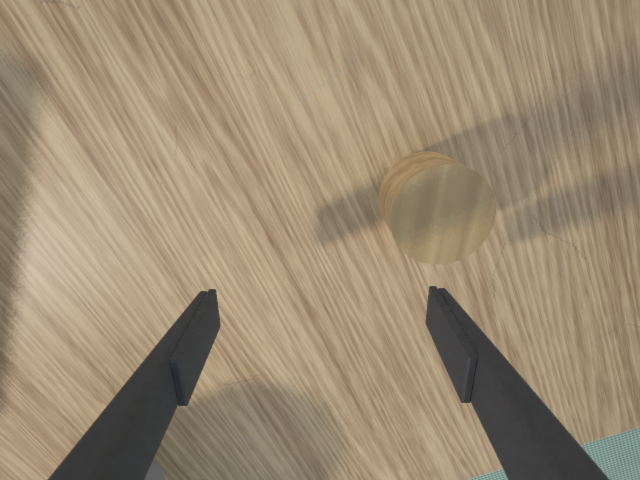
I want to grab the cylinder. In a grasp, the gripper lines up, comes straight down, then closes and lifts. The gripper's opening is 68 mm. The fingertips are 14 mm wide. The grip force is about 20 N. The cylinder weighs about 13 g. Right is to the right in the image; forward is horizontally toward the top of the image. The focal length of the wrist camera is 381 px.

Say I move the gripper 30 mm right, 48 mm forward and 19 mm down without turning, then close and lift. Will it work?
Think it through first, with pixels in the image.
Open fingertips: (311, 149) and (519, 146)
Their height above the table: 14 mm
Way in: clear.
The fingers overlap it by 11 mm from their tips.
They only catch its edge, so the first finger pushes it aside.
Answer: No
